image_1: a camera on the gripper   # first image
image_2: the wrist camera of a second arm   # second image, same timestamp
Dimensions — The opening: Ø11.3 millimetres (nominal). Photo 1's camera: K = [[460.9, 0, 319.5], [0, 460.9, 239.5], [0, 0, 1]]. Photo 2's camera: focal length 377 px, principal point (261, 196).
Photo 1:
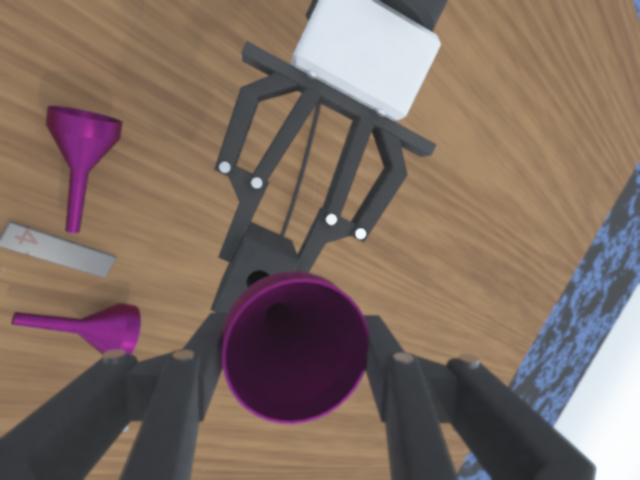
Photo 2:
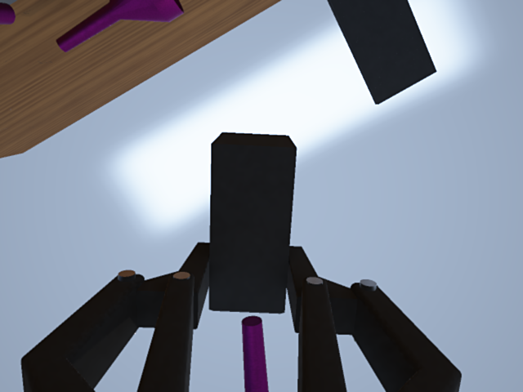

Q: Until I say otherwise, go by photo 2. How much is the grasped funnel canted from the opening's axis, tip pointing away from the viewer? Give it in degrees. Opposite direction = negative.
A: 5

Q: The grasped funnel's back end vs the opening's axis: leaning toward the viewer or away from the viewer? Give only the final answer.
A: Toward

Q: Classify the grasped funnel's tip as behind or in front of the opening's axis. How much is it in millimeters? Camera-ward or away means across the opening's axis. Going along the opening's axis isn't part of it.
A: 1 mm in front

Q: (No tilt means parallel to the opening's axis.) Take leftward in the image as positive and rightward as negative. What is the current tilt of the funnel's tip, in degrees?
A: 6°

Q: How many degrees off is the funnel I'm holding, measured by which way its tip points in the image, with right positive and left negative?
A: -6°
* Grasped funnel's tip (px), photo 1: (262, 288)
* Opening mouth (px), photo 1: (259, 282)
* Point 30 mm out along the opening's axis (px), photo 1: (258, 303)
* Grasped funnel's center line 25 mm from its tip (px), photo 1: (272, 304)
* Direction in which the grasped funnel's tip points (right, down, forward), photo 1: [-0.25, -0.13, 0.96]
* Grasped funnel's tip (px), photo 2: (251, 320)
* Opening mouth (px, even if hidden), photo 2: (250, 292)
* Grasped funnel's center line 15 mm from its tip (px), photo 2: (254, 355)
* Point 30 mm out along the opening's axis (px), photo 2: (247, 357)
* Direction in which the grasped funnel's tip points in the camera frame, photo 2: [-0.06, -0.98, -0.18]
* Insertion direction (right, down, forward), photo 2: [0.05, -0.96, -0.27]
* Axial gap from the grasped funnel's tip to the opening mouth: 12 mm
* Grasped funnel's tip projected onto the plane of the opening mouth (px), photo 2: (253, 294)
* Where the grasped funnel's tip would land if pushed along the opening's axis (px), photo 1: (262, 281)
